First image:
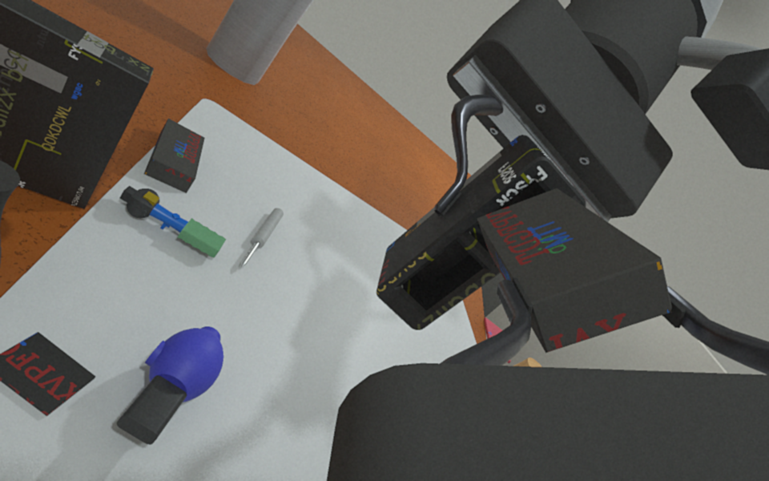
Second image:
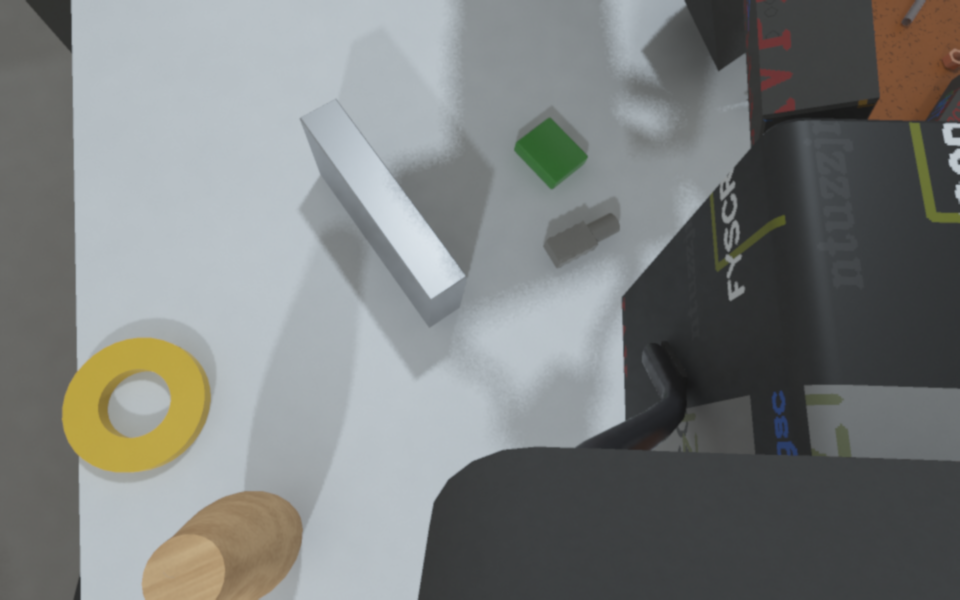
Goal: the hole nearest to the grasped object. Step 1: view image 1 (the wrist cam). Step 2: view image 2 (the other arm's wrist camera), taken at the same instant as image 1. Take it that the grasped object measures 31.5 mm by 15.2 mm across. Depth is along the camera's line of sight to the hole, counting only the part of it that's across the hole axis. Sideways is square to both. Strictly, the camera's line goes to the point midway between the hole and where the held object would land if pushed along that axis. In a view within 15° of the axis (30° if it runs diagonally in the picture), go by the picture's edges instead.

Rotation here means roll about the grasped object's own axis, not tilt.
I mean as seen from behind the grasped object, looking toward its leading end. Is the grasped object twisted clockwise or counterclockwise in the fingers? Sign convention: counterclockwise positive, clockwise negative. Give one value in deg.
24
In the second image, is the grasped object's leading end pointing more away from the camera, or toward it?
Toward
